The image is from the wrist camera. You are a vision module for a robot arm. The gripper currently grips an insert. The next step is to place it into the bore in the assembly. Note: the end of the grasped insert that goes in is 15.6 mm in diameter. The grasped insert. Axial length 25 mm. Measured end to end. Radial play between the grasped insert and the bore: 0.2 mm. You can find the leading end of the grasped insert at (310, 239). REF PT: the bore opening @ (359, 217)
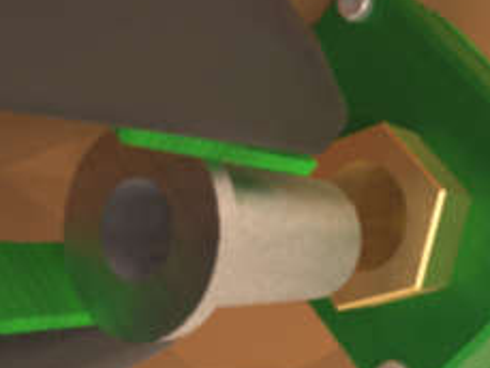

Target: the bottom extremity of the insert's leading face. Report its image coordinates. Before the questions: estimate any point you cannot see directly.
(307, 298)
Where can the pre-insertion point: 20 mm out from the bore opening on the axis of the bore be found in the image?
(253, 206)
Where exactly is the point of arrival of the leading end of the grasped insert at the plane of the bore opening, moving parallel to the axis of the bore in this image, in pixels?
(351, 240)
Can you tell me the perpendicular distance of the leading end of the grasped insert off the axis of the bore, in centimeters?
0.4 cm
